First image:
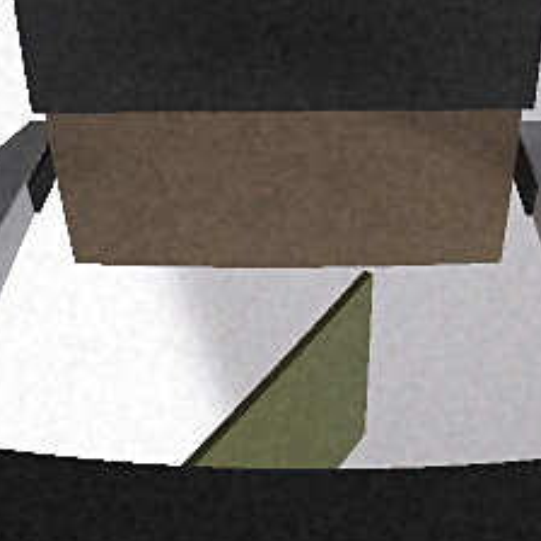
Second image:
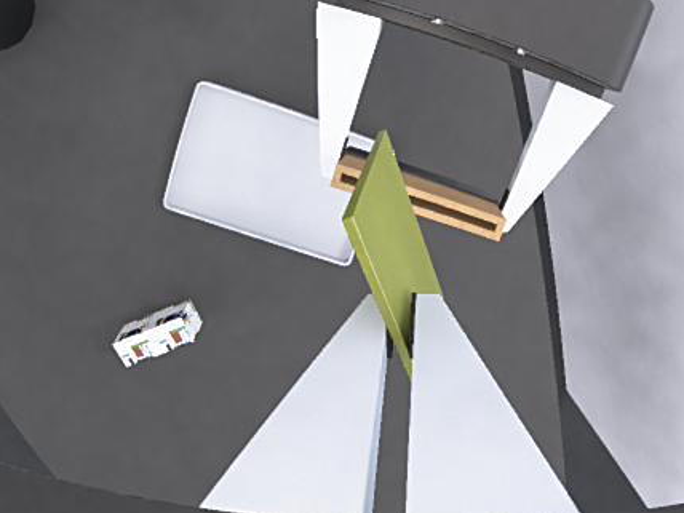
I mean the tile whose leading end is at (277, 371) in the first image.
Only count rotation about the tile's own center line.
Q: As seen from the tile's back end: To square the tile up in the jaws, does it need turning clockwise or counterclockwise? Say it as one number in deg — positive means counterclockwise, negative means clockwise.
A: -16.8
